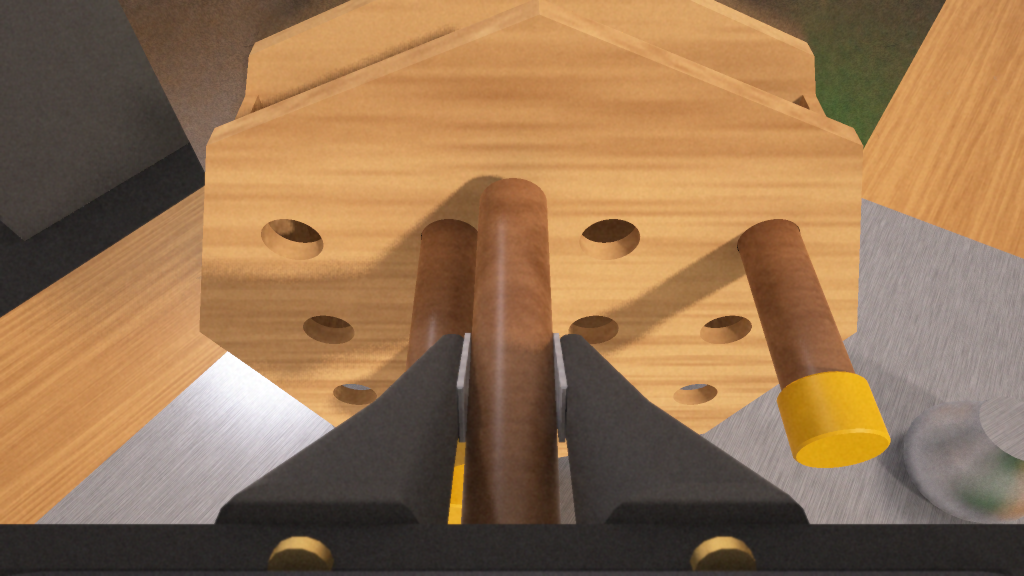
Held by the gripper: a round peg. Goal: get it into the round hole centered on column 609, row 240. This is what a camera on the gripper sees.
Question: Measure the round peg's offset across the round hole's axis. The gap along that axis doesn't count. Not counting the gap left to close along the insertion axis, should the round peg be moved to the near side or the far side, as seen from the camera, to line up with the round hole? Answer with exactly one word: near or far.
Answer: far
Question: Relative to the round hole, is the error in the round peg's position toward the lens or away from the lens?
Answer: Toward the lens
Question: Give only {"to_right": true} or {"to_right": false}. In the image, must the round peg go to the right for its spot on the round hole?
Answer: {"to_right": true}
